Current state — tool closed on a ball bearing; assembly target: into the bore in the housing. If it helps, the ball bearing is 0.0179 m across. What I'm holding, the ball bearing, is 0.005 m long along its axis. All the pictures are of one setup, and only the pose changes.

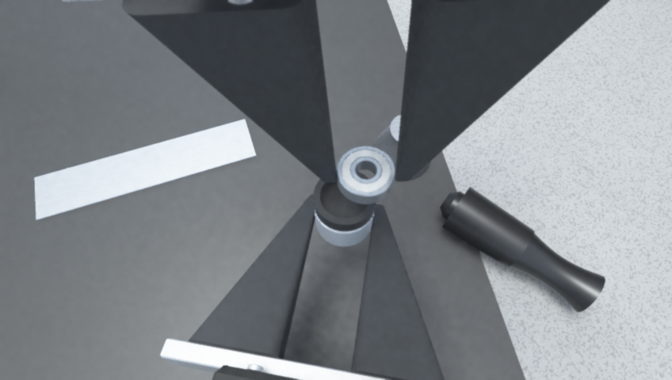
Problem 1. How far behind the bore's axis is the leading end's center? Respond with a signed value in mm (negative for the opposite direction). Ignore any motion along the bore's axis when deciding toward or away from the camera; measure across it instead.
-5.6

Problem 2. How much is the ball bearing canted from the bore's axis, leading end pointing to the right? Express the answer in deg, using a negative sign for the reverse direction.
0

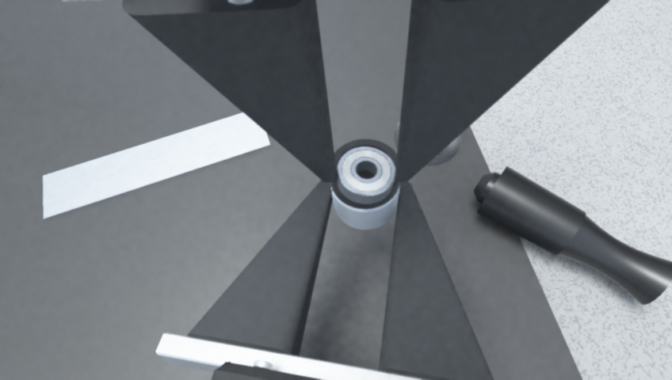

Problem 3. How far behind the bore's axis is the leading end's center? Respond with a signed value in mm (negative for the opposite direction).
-5.0

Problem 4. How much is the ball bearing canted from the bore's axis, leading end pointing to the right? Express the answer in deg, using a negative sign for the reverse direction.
-6

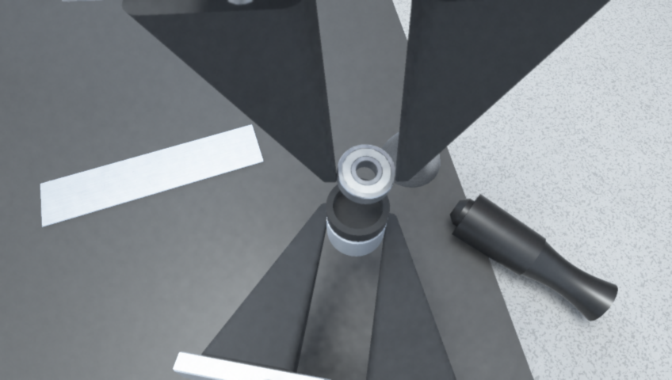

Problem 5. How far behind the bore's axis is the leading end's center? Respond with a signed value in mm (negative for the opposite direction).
-1.4

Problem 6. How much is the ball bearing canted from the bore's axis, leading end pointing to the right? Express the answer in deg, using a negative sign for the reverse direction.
-4

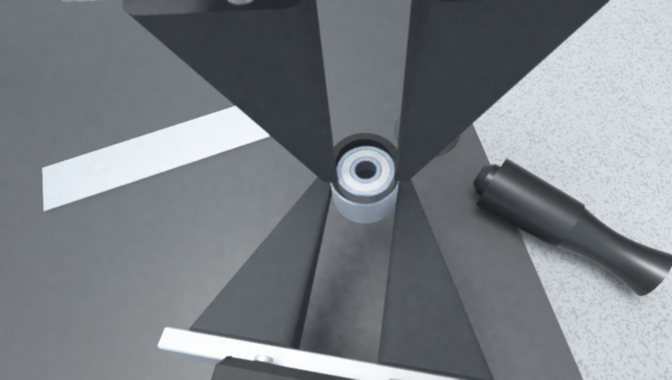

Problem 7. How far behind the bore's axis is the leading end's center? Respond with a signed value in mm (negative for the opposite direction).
-6.4

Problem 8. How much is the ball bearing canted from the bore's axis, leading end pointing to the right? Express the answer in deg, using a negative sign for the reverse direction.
+1

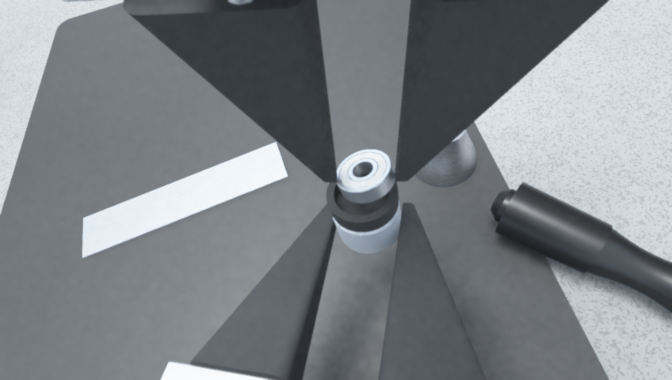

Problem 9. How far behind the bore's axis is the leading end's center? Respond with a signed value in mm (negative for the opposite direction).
-0.5

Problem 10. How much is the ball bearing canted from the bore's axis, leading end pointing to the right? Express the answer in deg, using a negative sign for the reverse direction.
+7

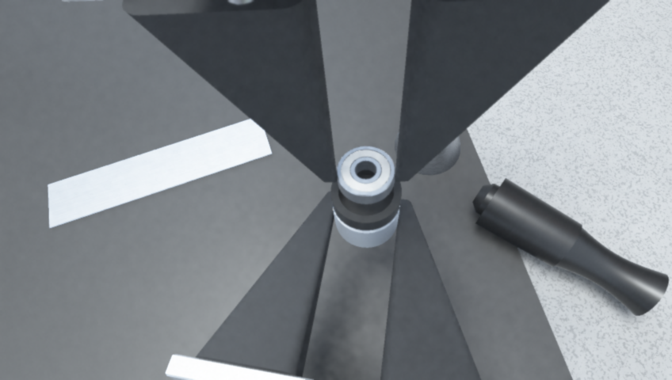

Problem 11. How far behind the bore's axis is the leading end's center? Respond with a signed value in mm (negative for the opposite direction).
0.0

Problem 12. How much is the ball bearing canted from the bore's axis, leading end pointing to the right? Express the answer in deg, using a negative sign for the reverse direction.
0

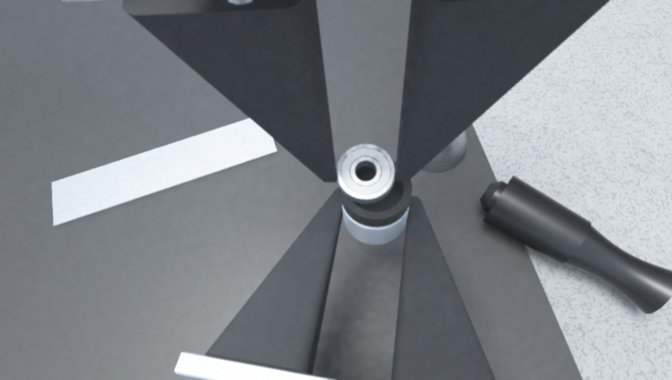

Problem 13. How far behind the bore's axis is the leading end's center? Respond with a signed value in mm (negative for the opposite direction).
+0.1

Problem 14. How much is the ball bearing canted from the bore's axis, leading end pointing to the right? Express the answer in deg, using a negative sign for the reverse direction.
0

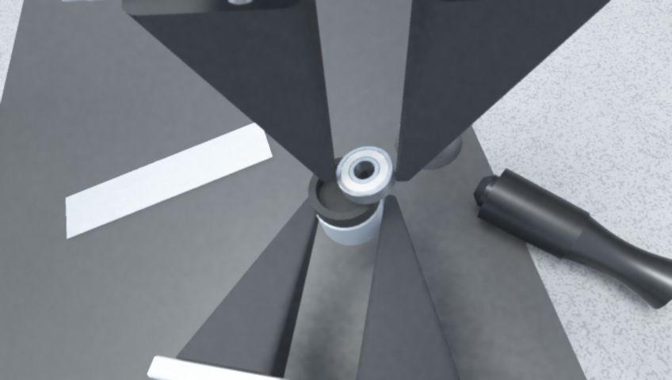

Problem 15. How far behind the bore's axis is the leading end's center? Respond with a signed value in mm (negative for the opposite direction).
-1.7

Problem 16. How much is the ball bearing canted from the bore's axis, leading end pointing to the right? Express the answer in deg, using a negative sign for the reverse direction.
+7
